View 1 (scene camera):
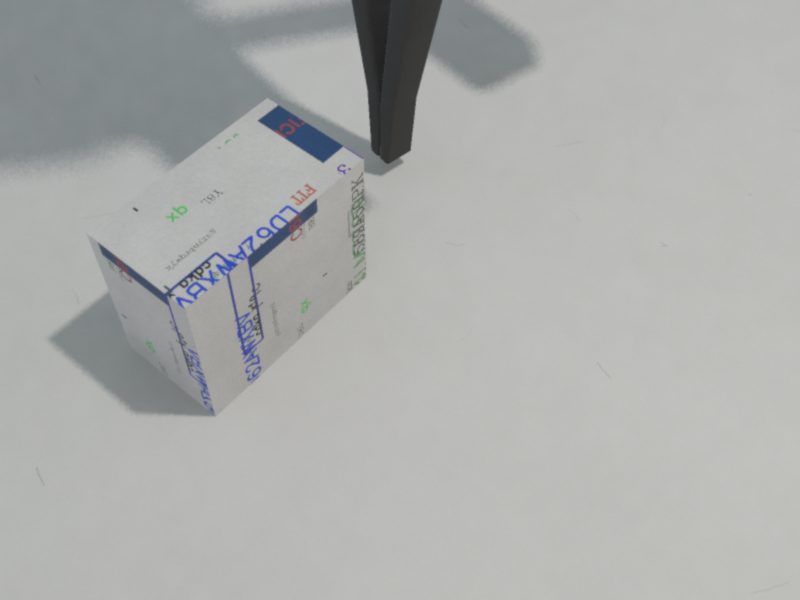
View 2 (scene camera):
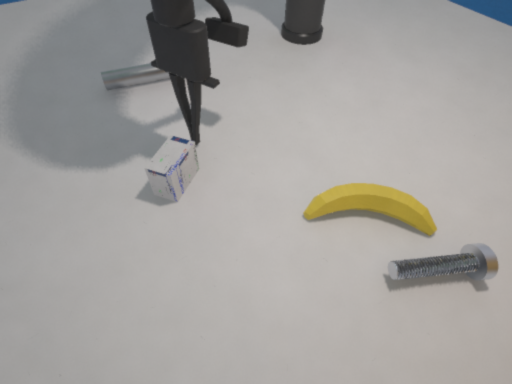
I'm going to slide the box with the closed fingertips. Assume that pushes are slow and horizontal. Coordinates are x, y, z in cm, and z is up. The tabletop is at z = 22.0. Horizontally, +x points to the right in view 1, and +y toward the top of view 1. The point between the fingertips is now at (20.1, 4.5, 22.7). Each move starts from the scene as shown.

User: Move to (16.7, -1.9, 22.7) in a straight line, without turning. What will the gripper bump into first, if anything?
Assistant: The box

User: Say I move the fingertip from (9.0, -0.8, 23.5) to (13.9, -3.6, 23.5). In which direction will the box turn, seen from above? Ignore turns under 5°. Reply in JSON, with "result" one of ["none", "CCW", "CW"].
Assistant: {"result": "CCW"}

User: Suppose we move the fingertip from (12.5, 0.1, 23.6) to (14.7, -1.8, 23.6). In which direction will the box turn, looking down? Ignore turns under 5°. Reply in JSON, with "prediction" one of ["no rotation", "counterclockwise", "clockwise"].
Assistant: {"prediction": "counterclockwise"}

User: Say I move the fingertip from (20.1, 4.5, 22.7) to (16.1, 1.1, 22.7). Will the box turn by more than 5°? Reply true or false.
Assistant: true

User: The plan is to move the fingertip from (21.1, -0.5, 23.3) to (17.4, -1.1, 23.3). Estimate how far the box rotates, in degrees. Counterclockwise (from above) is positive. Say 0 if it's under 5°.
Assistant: 24

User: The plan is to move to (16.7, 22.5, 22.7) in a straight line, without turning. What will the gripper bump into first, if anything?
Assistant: The solid steel rod

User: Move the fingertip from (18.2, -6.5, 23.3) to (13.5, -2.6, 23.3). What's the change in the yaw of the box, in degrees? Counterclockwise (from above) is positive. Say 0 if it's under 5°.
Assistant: -49

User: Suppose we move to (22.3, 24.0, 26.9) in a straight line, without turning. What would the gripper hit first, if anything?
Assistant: Nothing

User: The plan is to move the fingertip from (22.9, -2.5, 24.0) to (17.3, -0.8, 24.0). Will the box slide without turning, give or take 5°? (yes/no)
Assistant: no

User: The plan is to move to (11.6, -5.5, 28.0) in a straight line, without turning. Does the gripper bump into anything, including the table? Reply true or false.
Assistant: true
